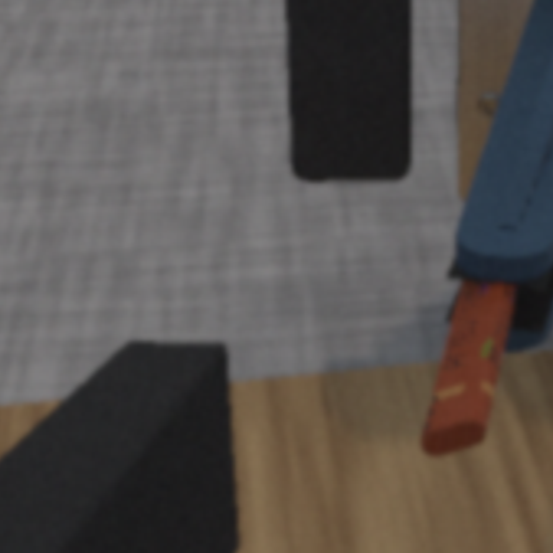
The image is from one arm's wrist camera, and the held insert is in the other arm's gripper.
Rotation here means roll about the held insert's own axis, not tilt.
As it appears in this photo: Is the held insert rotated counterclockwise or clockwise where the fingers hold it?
Counterclockwise
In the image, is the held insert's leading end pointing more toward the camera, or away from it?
Toward
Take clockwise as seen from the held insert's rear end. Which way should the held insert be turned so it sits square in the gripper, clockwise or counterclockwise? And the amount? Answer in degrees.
24° counterclockwise
